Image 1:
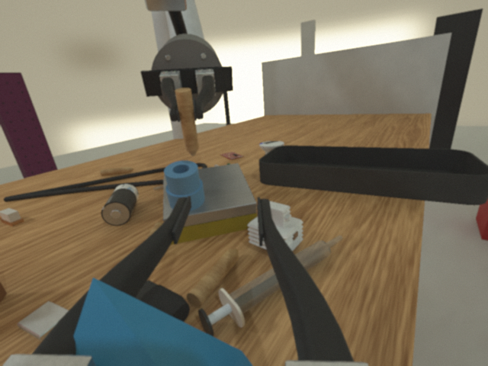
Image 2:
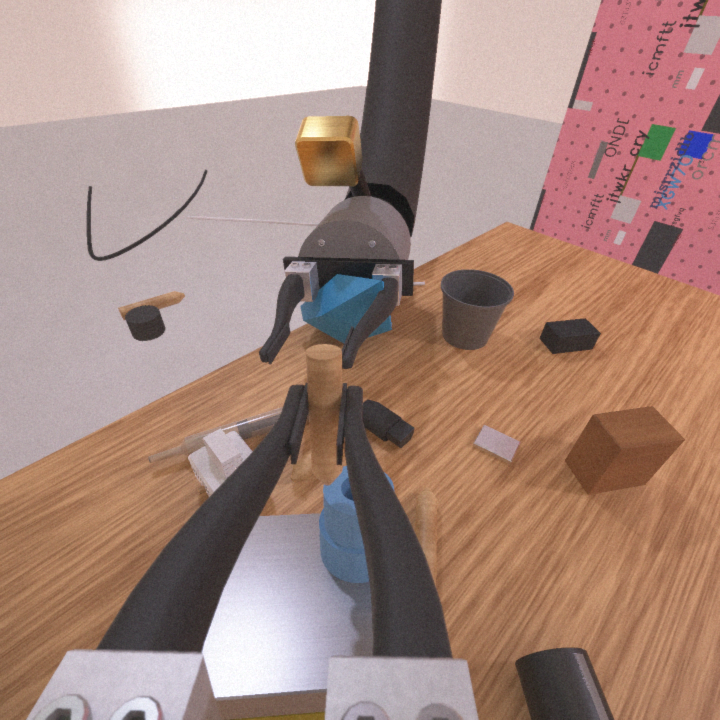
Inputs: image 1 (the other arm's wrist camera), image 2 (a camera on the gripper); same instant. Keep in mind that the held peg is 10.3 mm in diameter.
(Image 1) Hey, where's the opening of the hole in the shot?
[181, 168]
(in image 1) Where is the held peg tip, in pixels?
[193, 155]
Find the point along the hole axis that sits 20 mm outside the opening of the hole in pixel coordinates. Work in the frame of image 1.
[176, 145]
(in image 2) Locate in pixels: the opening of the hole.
[358, 487]
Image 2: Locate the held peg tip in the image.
[327, 482]
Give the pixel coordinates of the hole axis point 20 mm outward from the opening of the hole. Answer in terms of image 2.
[359, 443]
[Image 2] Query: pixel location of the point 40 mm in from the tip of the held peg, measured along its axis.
[324, 379]
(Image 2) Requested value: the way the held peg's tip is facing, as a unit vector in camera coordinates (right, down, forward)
[-0.01, 0.90, 0.44]
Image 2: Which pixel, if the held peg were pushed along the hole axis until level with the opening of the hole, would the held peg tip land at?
[328, 499]
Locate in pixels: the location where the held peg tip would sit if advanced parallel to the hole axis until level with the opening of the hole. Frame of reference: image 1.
[194, 163]
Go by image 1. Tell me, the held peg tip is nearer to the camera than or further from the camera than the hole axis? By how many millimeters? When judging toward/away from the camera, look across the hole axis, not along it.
Further, 5 mm
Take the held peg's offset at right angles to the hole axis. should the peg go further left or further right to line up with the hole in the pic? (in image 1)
further left
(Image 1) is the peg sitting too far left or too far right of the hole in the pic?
too far right
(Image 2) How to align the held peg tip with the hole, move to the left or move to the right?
Right
